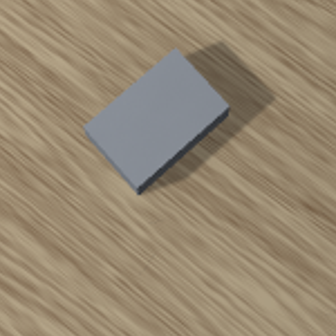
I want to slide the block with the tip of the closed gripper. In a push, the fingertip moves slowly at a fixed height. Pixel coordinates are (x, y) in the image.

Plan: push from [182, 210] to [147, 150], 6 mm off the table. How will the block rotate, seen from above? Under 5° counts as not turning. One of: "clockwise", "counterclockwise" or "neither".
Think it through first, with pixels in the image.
In the image, it goes mostly up.
The center of mass is at [157, 121].
The push's line passes left of the center of mass.
Pushing up, left of the center of mass, turns it clockwise.
Answer: clockwise
